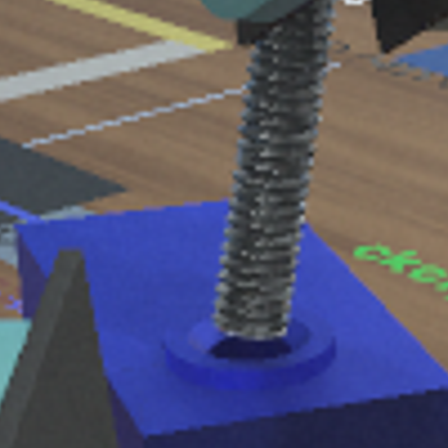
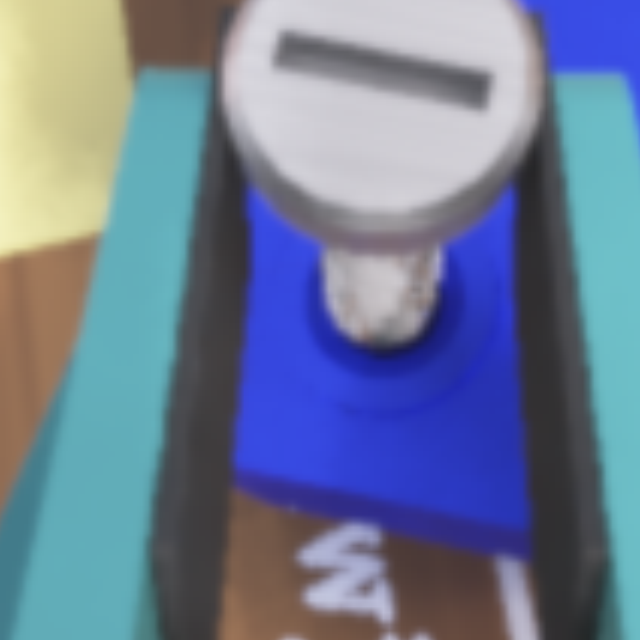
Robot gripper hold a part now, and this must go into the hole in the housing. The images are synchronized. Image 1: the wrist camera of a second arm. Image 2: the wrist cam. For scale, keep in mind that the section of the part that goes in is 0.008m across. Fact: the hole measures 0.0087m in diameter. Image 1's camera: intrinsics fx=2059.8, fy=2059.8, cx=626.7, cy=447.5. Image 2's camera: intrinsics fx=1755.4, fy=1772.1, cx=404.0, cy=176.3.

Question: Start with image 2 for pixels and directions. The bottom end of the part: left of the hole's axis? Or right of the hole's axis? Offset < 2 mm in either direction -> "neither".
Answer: neither
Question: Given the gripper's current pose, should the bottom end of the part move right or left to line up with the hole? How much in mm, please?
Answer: 0.0 mm
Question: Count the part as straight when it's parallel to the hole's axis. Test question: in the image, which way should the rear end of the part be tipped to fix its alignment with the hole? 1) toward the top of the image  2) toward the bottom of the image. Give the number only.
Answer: 1
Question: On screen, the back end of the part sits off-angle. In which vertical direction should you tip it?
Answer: Up
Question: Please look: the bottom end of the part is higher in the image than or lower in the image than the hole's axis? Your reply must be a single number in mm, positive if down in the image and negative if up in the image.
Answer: 0.0
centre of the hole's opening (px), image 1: (249, 335)
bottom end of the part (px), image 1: (249, 328)
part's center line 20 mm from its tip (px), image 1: (277, 140)
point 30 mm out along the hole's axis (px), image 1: (238, 50)
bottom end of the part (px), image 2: (381, 294)
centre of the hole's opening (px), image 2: (383, 297)
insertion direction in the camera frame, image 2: [0.17, 0.29, 0.94]
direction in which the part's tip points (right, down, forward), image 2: [-0.01, 0.27, 0.96]
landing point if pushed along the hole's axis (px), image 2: (383, 297)
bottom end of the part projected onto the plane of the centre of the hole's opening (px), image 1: (249, 335)
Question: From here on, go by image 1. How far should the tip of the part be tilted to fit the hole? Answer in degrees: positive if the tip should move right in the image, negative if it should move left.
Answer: +10°
